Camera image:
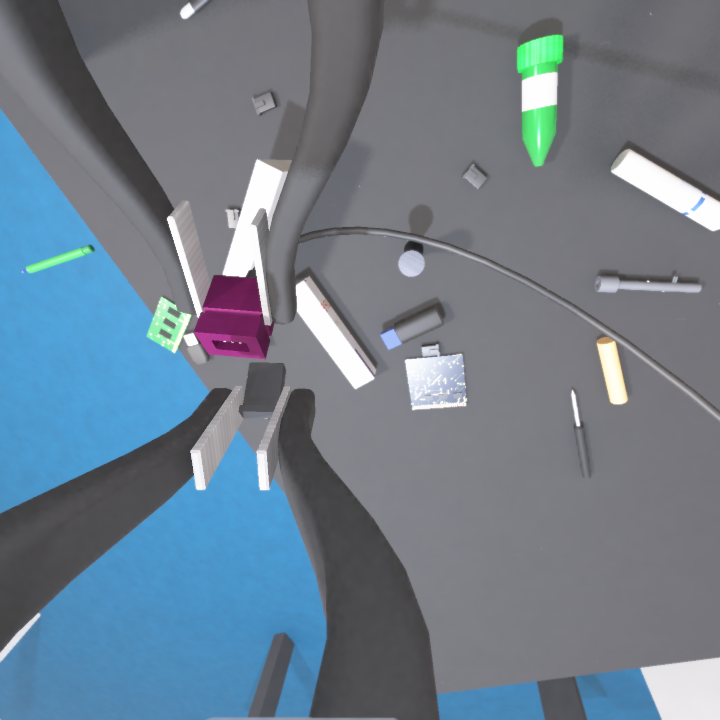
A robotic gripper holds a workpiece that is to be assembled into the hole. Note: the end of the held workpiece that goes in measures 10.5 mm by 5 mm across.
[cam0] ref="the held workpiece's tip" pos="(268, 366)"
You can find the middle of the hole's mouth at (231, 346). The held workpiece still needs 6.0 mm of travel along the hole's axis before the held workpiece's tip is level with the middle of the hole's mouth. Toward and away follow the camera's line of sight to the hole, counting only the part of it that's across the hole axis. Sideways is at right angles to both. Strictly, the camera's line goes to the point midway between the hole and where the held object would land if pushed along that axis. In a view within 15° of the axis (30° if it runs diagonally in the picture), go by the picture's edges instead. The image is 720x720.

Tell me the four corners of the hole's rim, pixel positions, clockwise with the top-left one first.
(210, 340), (246, 342), (250, 352), (216, 349)
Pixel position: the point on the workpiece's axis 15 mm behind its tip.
(262, 412)
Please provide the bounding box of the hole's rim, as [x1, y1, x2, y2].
[210, 340, 250, 352]
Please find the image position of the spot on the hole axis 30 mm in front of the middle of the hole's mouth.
(204, 437)
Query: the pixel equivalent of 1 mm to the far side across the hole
1.4
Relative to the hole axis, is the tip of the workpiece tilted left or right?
left
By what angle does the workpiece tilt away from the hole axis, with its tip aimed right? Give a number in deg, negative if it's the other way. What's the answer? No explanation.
-5.4
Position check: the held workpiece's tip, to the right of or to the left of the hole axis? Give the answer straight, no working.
right
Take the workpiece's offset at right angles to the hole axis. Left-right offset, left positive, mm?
-12.3 mm
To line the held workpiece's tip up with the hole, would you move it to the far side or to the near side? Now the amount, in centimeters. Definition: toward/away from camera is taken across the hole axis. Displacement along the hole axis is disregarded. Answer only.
far side, 0.50 cm
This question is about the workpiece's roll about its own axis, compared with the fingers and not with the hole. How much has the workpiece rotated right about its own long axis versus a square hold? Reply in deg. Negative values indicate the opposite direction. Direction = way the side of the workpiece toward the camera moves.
0.0
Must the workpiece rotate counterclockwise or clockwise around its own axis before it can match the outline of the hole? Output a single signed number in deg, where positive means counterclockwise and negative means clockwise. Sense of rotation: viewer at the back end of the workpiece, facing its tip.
1.3
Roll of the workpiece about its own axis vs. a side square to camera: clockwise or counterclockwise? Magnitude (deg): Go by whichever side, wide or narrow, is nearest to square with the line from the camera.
counterclockwise, 13.7 degrees
